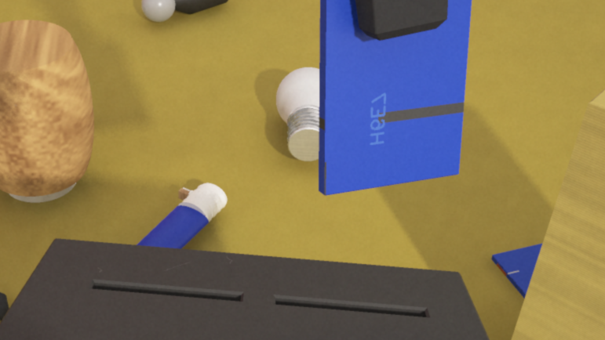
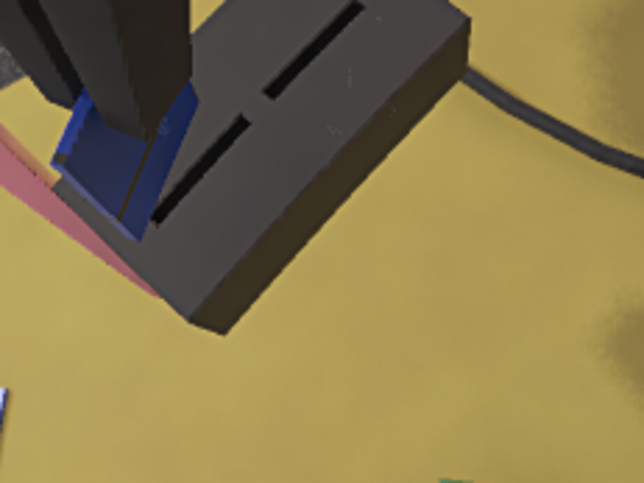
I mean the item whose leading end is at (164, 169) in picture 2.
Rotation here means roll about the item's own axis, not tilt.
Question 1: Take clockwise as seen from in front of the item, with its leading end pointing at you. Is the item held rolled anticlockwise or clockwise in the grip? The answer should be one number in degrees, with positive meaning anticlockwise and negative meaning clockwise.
-6

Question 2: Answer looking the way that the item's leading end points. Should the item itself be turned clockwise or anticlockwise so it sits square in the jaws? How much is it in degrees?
6° clockwise

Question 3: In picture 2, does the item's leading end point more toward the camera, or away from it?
away
